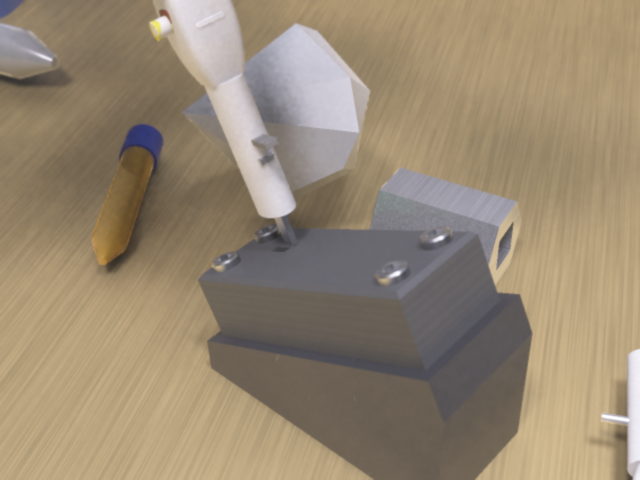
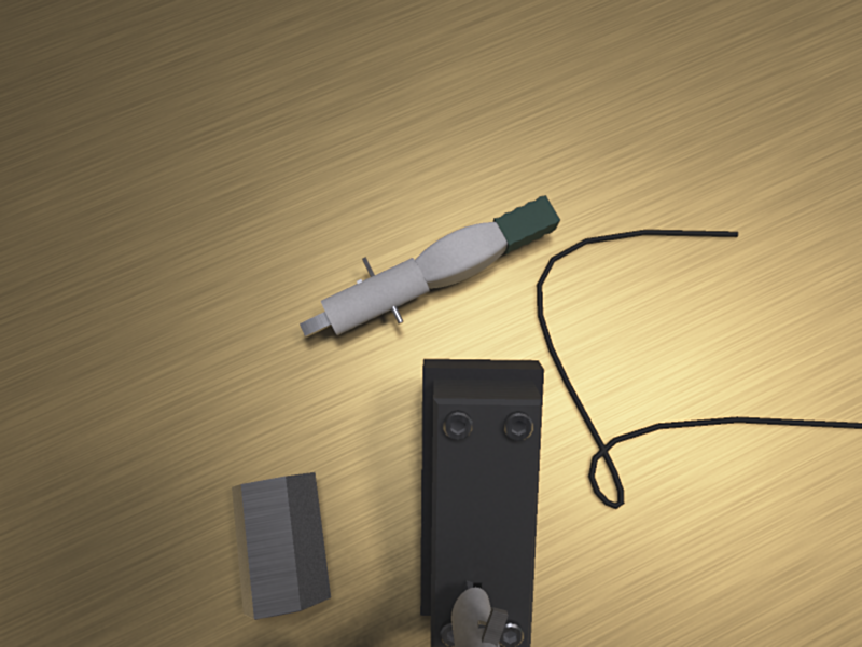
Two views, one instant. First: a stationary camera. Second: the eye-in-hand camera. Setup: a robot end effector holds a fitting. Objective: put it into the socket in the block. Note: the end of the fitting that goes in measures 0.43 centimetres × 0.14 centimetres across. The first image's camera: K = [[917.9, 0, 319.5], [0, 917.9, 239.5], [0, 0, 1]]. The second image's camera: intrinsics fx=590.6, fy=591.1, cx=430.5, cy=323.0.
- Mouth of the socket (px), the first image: [280, 249]
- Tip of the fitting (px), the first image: [290, 241]
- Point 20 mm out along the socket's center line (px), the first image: [246, 168]
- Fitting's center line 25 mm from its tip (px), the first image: [249, 141]
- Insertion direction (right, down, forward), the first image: [0.35, 0.88, 0.33]
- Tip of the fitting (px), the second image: [466, 589]
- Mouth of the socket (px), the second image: [477, 592]
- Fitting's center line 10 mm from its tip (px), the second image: [471, 615]
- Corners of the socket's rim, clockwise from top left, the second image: [473, 582], [481, 582], [481, 601], [472, 601]
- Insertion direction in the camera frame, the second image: [0.01, -0.19, 0.98]
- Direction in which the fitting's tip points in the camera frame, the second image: [-0.04, -0.13, 0.99]
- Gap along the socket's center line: 0.6 mm
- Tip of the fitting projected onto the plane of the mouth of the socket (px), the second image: [466, 587]
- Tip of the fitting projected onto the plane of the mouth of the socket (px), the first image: [291, 244]

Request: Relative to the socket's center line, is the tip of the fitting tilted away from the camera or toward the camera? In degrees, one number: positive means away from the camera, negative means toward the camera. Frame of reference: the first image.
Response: 4.8

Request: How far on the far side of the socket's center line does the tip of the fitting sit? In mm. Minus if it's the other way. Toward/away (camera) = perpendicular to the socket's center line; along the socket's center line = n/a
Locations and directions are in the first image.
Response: 0.5

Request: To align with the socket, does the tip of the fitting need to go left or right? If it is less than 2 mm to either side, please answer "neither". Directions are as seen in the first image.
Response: Left

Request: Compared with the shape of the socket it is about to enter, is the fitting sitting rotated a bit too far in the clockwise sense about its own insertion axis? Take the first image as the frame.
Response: Yes

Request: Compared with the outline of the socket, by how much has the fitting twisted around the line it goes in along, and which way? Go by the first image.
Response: Clockwise, 16.6°.
